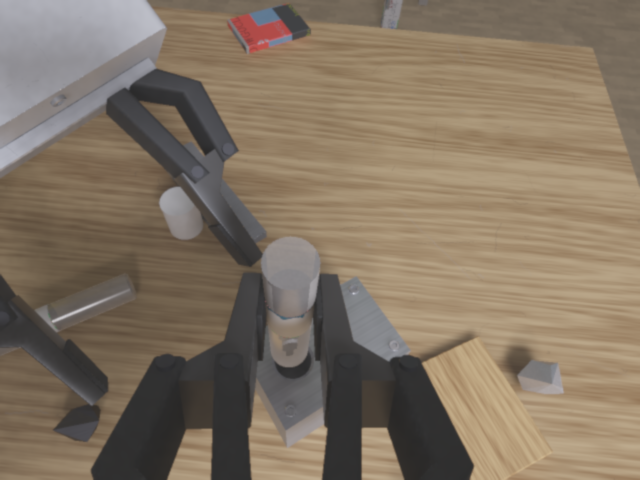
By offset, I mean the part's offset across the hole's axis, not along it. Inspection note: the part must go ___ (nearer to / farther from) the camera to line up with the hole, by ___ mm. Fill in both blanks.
Nearer to, 1.4 mm

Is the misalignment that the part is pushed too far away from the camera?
Yes

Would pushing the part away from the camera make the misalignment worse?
Yes

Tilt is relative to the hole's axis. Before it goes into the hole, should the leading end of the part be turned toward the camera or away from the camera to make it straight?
toward

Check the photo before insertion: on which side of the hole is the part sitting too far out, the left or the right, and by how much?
The left, 1.5 mm

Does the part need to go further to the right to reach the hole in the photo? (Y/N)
Y

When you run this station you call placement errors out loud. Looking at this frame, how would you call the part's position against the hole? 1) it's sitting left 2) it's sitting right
1
